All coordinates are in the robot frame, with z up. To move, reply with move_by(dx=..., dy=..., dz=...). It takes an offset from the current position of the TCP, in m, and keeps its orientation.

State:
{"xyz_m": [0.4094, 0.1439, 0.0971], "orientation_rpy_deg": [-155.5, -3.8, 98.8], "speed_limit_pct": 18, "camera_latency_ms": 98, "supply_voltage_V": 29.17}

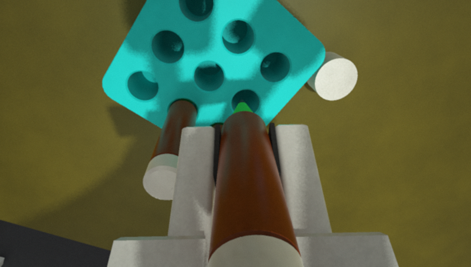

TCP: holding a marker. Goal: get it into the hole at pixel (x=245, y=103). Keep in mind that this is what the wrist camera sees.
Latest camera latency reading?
98 ms
